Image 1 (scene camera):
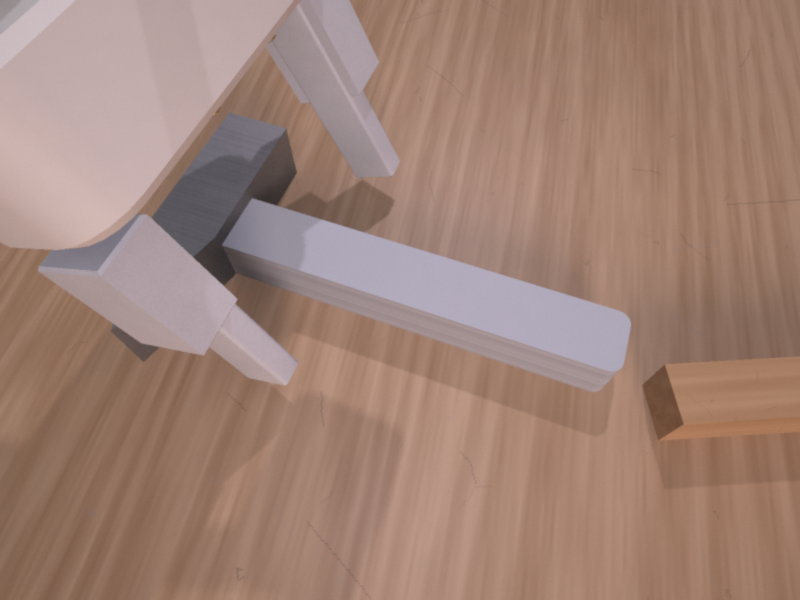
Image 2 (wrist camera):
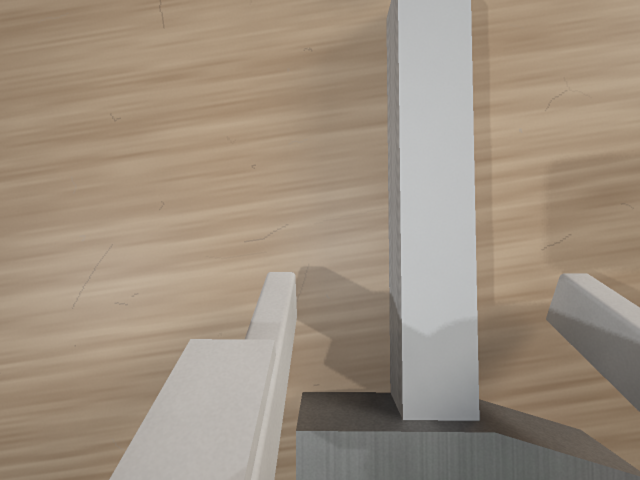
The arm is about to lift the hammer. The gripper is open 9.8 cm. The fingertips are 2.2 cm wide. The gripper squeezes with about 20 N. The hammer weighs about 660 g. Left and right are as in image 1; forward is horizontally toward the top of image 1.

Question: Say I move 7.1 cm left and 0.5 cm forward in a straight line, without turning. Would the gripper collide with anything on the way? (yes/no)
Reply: yes
